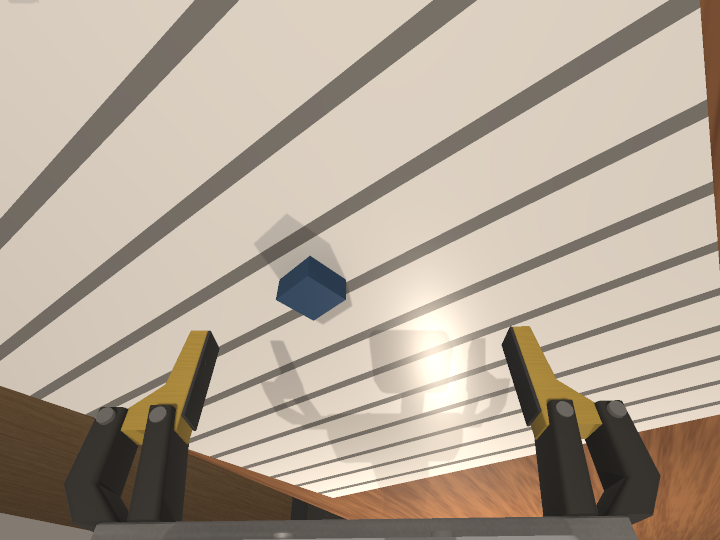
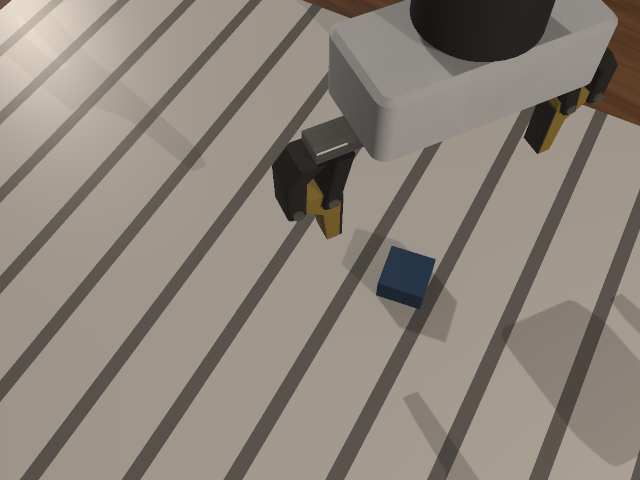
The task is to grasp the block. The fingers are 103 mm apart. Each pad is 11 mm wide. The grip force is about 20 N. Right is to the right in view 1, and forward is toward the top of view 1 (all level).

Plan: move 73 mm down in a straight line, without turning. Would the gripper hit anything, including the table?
Yes.
